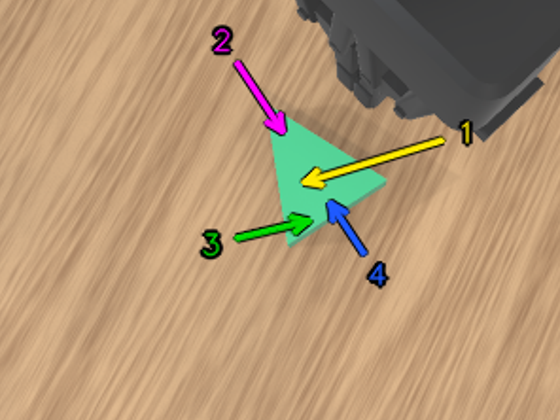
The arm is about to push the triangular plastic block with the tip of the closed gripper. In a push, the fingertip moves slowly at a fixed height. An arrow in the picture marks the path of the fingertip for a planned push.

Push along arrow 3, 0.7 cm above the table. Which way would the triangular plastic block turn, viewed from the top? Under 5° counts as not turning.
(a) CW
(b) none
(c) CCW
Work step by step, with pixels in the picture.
The push goes from [237, 238] to [308, 221].
In the picture, it goes mostly right.
The center of mass is at [314, 178].
The push's line passes below the center of mass.
Pushing right, below the center of mass, turns it counterclockwise.
Answer: c
